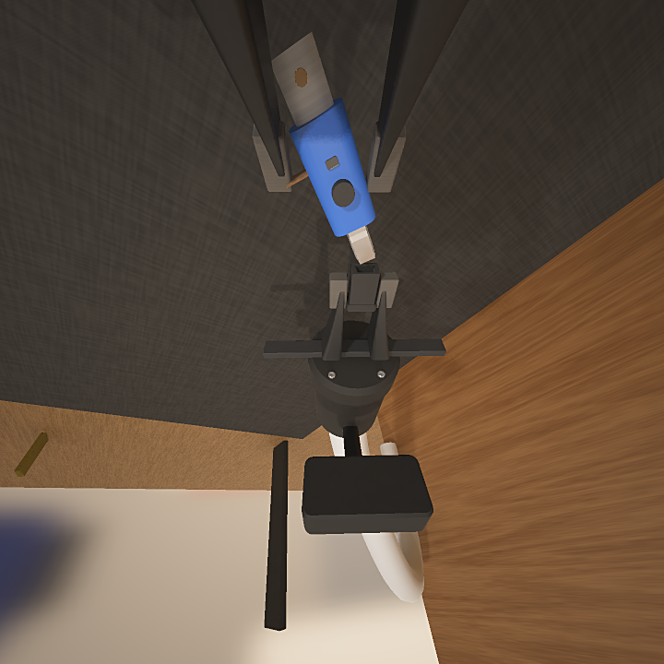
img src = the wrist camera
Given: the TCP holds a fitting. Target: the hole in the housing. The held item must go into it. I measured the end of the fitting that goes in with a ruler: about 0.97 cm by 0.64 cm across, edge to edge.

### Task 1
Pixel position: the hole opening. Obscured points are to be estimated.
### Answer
(365, 268)

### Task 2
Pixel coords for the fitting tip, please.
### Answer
(366, 257)

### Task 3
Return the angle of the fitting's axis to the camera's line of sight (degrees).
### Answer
56

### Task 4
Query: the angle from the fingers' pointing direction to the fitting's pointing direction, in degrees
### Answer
32

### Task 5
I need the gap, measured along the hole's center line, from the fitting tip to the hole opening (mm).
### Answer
6

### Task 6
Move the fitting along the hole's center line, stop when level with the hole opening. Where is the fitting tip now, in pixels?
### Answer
(365, 267)

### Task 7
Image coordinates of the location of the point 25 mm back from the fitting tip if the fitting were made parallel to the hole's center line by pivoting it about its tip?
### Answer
(373, 203)

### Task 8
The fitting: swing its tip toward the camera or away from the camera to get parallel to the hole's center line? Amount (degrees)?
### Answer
6 degrees toward

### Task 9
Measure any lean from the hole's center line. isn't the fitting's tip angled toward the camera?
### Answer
no

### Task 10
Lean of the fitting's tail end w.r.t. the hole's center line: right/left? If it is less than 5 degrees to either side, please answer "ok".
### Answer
Left

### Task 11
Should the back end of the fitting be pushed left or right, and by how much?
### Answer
Right, 23°

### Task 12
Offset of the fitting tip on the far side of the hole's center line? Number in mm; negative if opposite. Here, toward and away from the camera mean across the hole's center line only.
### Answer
0
